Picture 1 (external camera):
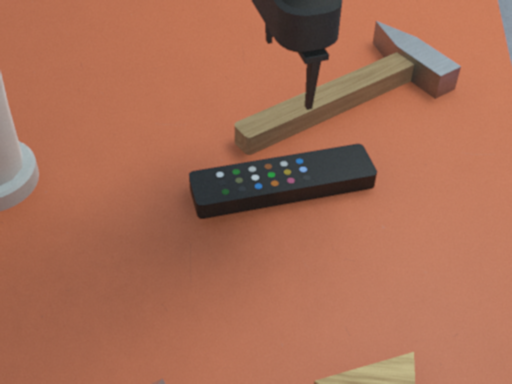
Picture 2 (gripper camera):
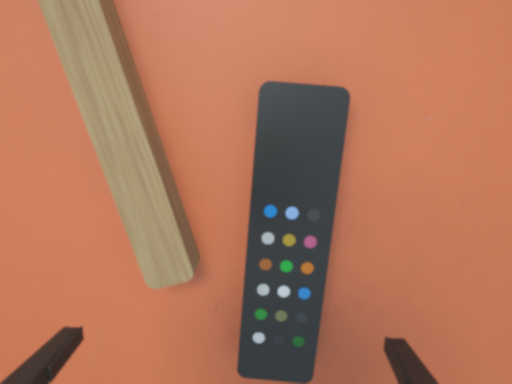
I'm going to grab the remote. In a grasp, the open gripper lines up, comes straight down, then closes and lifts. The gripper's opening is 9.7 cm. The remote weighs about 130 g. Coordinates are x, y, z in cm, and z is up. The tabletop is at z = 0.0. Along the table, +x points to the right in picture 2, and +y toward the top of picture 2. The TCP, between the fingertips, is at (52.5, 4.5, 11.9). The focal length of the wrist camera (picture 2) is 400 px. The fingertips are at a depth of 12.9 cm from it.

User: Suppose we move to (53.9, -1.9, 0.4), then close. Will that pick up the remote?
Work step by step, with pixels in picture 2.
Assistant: Open fingertips: (196, 316) and (348, 321)
Their height above the table: 0.4 cm
Way in: clear.
The fingers overlap it by 1.6 cm from their tips.
Width at the pads: 4.7 cm
Once gripped, the pads press on it about 5° from head-on.
Weight: about 130 g
Center of mass: (287, 240), 5.6 cm horizontally from the middle of where it's gripped
The pads can hold that.
Answer: Yes

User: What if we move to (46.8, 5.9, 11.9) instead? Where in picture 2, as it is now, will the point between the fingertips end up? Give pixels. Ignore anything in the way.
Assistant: (53, 296)

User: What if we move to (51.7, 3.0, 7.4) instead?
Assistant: (223, 308)

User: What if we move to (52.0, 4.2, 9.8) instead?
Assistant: (223, 311)

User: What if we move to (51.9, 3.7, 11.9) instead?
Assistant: (215, 359)
